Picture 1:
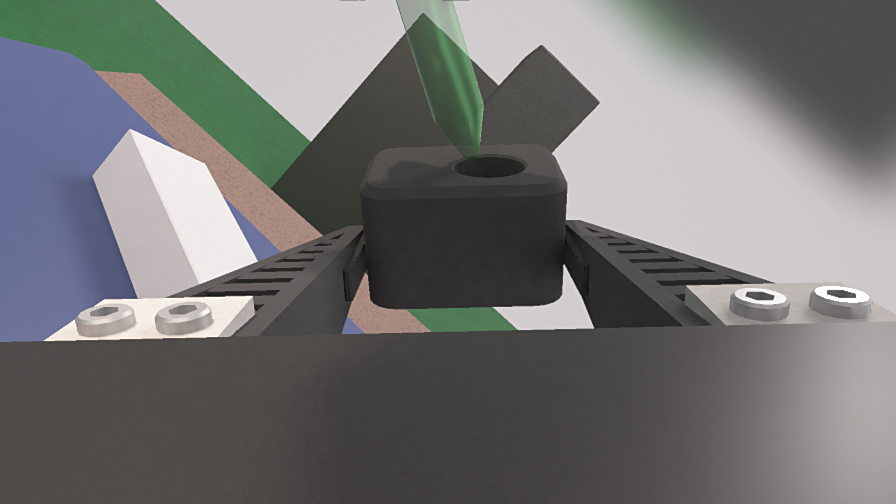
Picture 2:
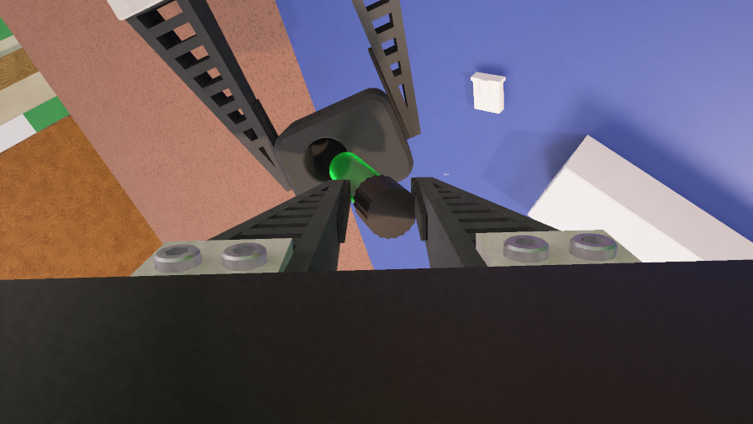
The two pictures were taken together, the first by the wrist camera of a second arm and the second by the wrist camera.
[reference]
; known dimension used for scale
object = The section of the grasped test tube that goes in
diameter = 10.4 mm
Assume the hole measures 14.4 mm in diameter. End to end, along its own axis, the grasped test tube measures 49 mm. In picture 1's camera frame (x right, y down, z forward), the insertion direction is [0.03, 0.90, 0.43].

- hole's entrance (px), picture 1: (489, 165)
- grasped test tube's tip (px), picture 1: (472, 157)
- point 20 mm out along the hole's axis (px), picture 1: (488, 63)
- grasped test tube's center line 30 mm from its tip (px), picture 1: (426, 8)
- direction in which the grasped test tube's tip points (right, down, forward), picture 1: [0.30, 0.92, 0.23]
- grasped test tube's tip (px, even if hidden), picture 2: (337, 160)
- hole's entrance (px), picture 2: (326, 160)
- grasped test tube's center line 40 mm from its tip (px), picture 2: (380, 201)
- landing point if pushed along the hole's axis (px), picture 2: (337, 160)
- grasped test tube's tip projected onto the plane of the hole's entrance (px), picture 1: (472, 163)

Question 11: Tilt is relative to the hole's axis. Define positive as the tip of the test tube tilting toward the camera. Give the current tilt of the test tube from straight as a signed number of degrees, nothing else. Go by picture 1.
10.5

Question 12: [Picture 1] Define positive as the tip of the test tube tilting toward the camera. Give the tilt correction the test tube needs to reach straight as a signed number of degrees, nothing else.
-10.5

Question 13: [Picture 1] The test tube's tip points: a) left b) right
b

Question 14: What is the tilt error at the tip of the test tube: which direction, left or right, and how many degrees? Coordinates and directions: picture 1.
Right, 16.3°

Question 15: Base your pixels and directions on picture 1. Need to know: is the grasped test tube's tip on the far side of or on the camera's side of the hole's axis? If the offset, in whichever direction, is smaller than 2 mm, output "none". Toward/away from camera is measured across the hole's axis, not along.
none

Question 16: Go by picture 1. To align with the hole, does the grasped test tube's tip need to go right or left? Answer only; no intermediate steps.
right

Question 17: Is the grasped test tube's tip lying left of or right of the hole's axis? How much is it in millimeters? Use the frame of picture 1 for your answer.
left, 3 mm
